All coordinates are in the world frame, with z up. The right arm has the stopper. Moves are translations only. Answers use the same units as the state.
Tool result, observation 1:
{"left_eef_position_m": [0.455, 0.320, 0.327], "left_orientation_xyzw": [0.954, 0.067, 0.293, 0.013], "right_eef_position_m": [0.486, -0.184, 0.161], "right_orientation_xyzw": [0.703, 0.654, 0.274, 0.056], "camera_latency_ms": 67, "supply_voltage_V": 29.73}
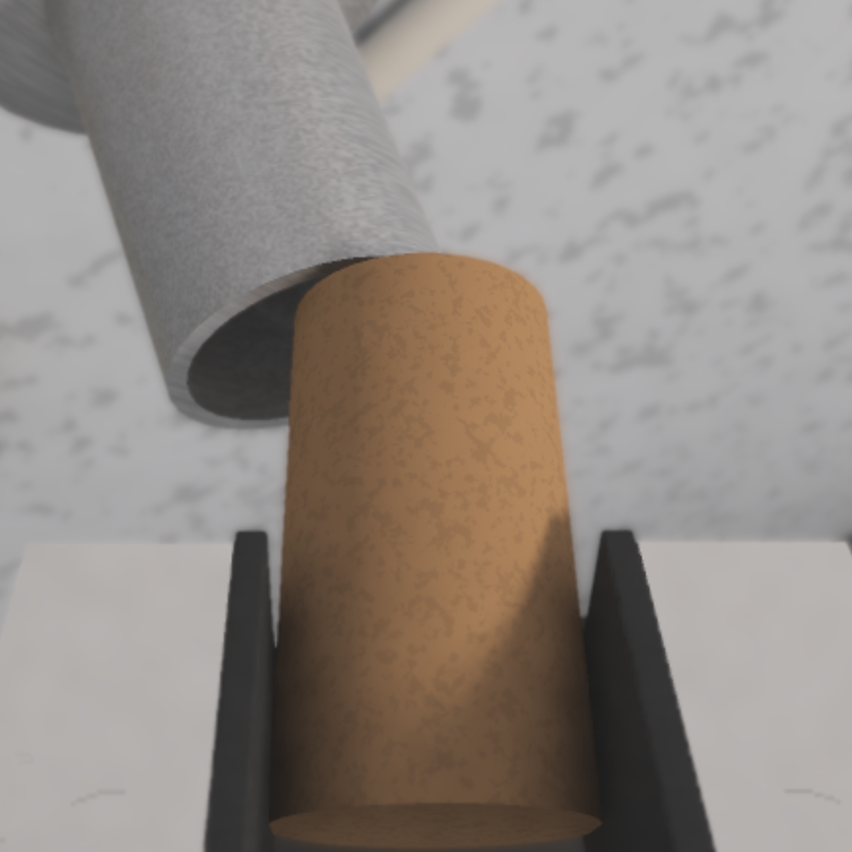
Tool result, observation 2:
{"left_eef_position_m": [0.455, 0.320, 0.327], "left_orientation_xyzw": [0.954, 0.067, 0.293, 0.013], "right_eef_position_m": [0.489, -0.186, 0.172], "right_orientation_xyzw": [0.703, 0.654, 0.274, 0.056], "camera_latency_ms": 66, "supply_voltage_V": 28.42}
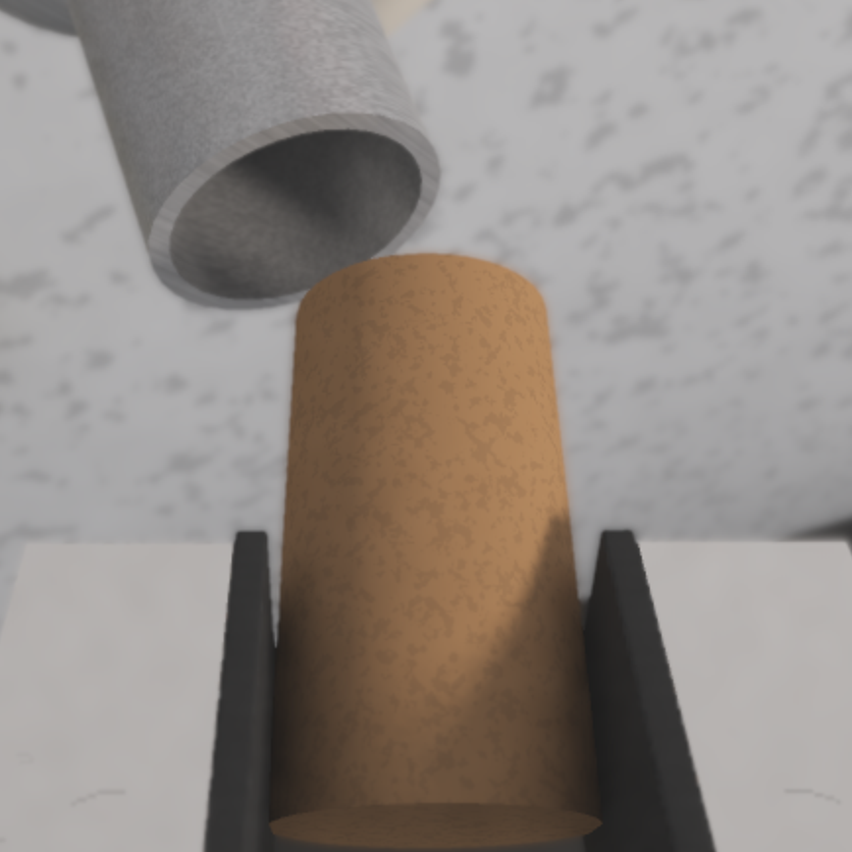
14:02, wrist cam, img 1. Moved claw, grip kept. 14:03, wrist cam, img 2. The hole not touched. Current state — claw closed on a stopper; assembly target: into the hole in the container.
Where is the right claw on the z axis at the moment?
0.172
